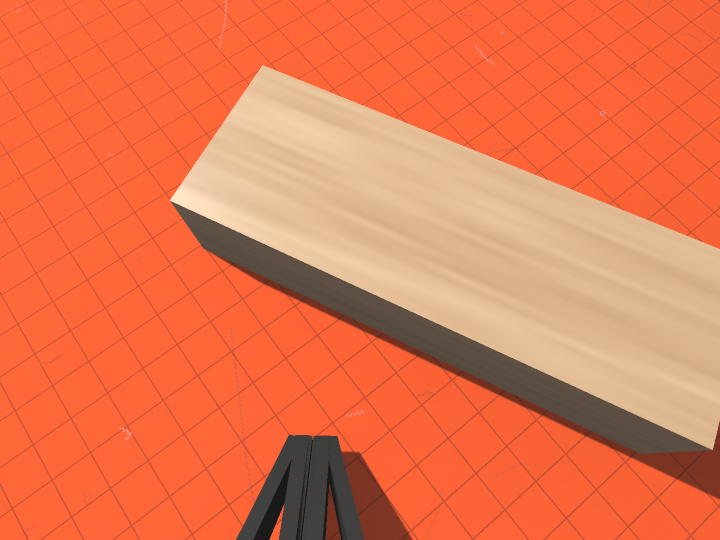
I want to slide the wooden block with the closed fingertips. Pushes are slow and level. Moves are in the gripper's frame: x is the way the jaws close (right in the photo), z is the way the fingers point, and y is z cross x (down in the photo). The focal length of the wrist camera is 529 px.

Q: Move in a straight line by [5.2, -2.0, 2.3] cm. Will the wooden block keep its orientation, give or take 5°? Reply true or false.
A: false

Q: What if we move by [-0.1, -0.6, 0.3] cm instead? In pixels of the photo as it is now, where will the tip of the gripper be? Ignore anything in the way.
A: [311, 414]
